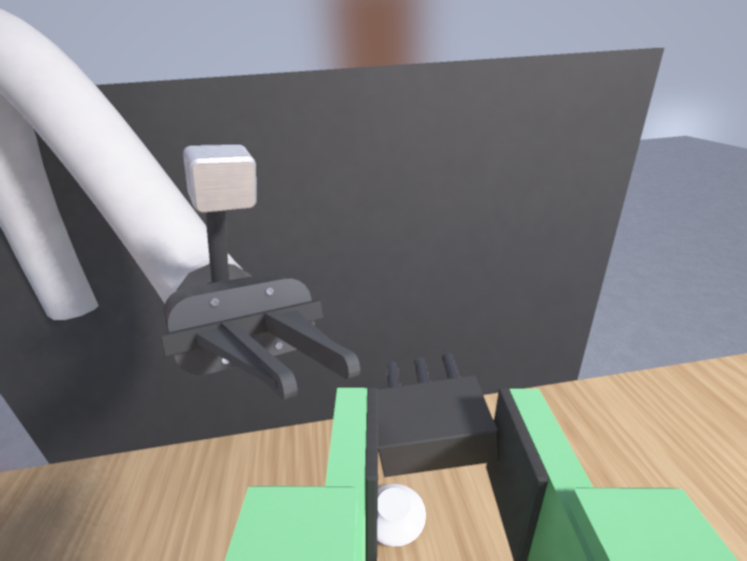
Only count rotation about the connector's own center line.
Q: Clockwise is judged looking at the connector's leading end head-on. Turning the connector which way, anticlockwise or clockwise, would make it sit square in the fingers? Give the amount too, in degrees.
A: 10 deg anticlockwise
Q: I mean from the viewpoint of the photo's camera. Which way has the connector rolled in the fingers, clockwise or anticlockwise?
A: Anticlockwise
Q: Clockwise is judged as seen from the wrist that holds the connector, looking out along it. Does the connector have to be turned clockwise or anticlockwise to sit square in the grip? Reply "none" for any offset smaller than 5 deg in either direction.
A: Clockwise
